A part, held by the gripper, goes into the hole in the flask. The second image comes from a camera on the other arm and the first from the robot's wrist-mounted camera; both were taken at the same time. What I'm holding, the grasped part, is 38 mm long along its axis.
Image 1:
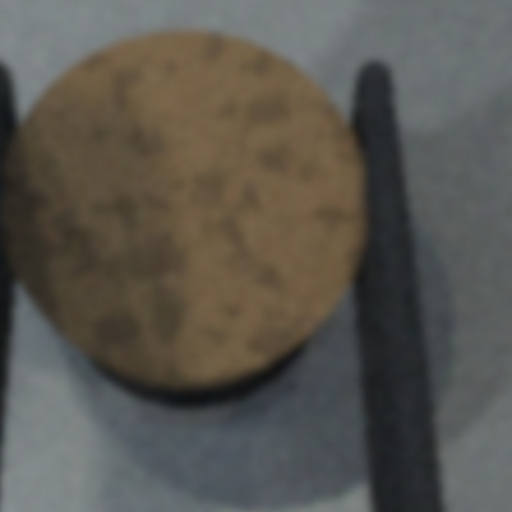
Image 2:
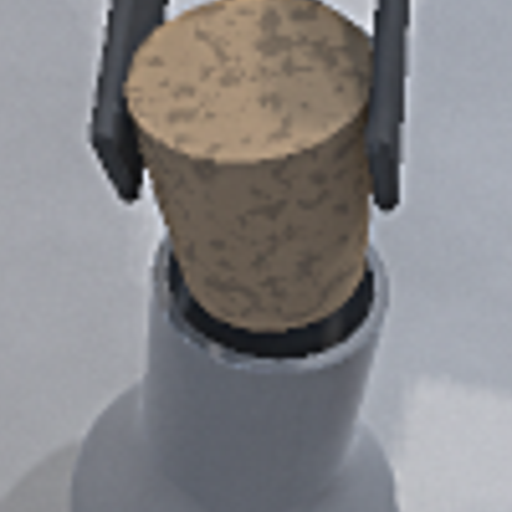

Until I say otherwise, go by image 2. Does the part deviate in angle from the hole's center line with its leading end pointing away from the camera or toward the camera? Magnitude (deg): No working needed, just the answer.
Away, 2 deg
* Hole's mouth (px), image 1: x=191, y=278
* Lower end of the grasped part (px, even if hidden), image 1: x=184, y=271
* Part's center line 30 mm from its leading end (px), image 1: x=184, y=218
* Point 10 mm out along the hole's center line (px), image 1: x=175, y=267
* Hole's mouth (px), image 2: x=271, y=277
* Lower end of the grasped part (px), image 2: x=274, y=258
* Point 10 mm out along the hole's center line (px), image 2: x=278, y=233
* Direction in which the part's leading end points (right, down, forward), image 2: [0.15, 0.63, 0.76]
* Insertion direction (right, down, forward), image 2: [-0.05, 0.64, 0.77]
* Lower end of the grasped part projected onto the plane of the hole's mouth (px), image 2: x=271, y=278
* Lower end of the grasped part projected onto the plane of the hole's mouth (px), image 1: x=191, y=276
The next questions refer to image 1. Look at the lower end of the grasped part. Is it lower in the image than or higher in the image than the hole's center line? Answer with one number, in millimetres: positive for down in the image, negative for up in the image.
-0.3
